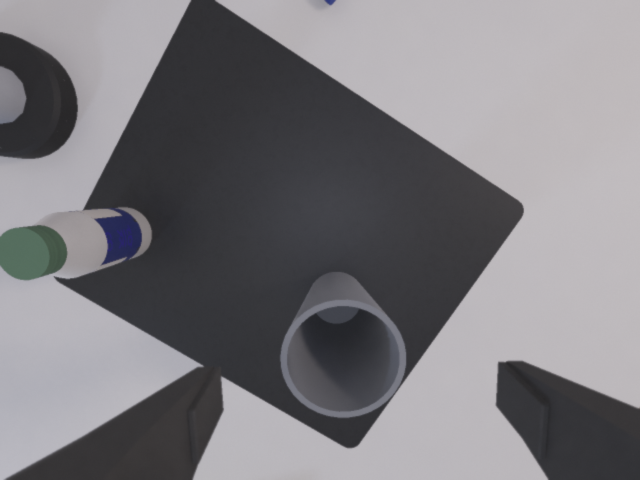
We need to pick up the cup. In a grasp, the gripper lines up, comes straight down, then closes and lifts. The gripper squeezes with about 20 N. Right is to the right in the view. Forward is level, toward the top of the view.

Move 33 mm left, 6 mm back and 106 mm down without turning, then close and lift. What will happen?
A finger hits the cup on the way in.
